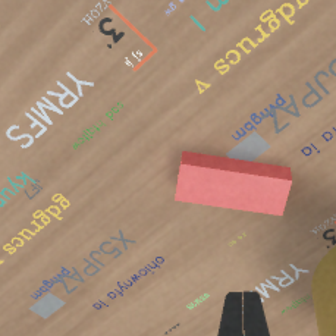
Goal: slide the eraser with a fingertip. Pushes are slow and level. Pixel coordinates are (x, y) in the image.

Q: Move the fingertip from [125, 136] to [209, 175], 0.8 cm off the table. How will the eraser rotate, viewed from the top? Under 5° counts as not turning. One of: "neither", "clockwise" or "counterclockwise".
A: neither
